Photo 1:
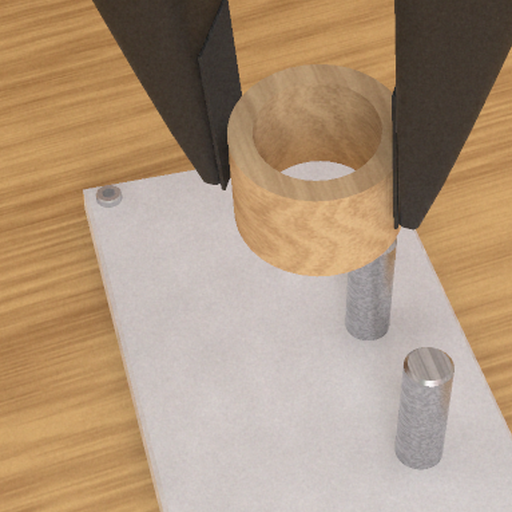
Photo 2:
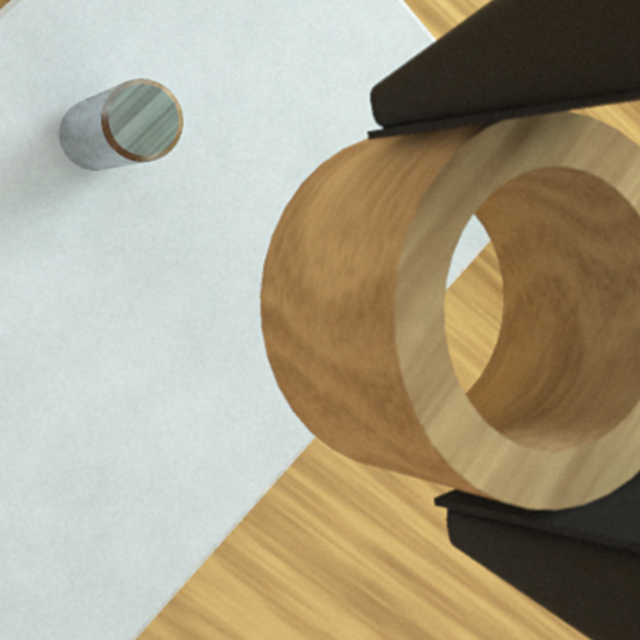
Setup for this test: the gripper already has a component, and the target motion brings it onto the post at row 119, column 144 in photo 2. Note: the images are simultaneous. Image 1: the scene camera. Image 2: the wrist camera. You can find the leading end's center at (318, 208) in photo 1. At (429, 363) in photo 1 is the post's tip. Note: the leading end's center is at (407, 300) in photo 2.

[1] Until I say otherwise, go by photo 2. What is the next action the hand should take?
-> Swing the component's rear end 8° to the near side, pivoting on its leading end. Shift the component 19 mm toward the top of the picture and 11 mm to the near side. Then push it straight on.
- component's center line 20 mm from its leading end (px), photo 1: (317, 130)
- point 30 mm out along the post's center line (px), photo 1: (442, 253)
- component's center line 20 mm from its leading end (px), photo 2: (561, 308)
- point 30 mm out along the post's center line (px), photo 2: (223, 95)
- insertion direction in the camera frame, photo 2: [-0.38, 0.01, 0.92]
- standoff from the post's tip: 43 mm
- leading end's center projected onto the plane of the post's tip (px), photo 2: (248, 278)
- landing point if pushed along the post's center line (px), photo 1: (312, 370)

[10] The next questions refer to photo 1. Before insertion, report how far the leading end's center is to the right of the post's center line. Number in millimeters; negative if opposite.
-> -22

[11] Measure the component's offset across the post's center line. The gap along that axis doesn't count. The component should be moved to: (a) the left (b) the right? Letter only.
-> b
